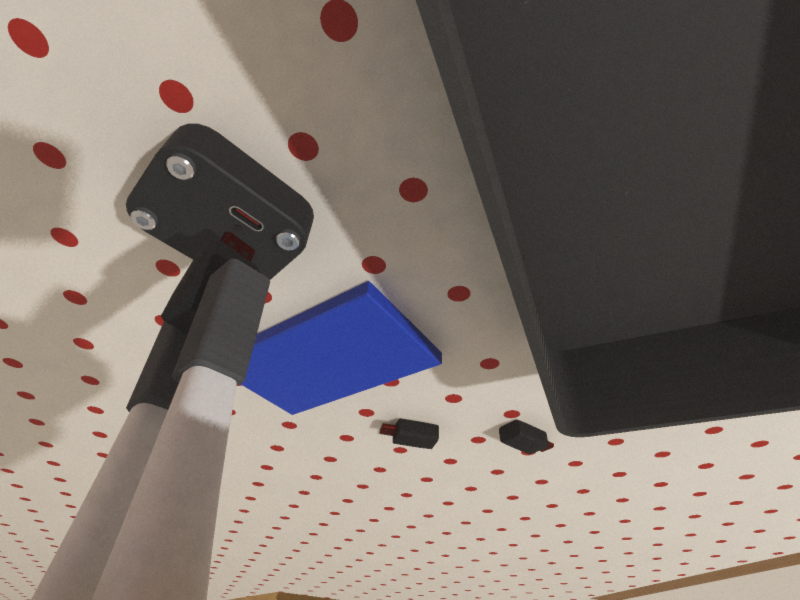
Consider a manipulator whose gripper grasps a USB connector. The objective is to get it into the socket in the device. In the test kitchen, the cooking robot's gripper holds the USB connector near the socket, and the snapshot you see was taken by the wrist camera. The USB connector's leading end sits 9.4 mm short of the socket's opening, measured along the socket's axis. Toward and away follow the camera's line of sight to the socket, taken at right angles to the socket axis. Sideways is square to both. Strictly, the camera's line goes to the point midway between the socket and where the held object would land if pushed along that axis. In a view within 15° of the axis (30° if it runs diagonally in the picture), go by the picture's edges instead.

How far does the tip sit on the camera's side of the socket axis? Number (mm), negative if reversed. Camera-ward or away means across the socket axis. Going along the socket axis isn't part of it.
0.7

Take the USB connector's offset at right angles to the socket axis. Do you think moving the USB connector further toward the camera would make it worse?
Yes

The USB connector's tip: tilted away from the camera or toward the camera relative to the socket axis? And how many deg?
Away, 1°

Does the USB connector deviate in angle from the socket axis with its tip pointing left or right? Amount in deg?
Right, 2°

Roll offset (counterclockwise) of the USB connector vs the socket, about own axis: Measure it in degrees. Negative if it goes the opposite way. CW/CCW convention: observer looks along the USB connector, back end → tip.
-3

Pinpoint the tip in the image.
[240, 242]

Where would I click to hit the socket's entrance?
[246, 218]

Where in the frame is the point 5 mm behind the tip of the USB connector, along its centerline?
[233, 256]

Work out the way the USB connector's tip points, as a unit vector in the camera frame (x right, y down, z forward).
[0.06, -0.70, 0.71]

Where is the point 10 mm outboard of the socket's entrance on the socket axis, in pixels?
[234, 244]

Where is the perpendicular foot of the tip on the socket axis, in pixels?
[235, 243]

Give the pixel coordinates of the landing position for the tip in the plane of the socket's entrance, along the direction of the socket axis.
[251, 218]
